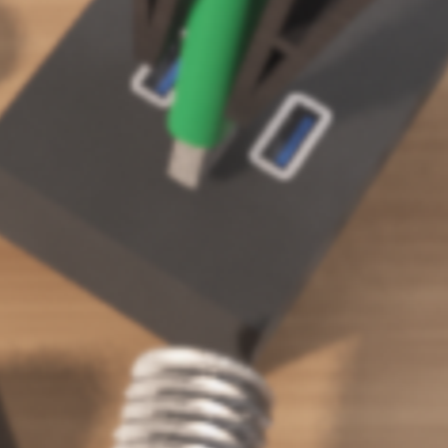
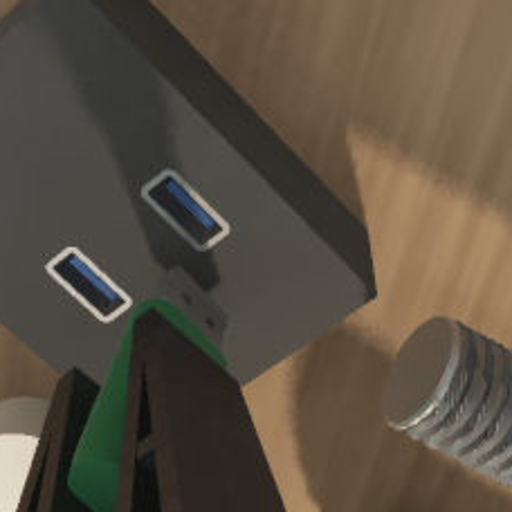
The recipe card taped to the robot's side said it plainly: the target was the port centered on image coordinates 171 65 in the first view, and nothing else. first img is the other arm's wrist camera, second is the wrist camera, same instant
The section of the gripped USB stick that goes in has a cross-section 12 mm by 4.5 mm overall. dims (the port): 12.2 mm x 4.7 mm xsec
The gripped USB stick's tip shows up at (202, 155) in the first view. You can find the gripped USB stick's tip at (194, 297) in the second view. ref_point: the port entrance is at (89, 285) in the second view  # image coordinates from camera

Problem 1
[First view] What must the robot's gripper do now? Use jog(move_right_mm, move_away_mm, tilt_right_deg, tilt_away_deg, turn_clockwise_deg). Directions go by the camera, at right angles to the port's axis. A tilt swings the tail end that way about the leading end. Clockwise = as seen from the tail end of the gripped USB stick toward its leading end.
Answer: jog(-8.1, 14.5, 3, -6, 0)
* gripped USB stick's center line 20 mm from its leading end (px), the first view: (221, 72)
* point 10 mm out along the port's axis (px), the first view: (181, 30)
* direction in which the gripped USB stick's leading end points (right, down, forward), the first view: [0.00, 0.65, 0.76]
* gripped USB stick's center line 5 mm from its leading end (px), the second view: (188, 315)
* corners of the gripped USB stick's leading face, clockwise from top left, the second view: (157, 278), (178, 263), (230, 317), (208, 331)
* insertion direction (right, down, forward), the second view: [0.10, -0.48, 0.87]
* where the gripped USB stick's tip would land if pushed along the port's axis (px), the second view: (194, 291)
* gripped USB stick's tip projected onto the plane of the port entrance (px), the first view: (200, 160)

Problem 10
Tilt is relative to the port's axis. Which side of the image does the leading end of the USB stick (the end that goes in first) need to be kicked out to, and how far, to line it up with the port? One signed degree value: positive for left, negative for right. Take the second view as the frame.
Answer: 7°
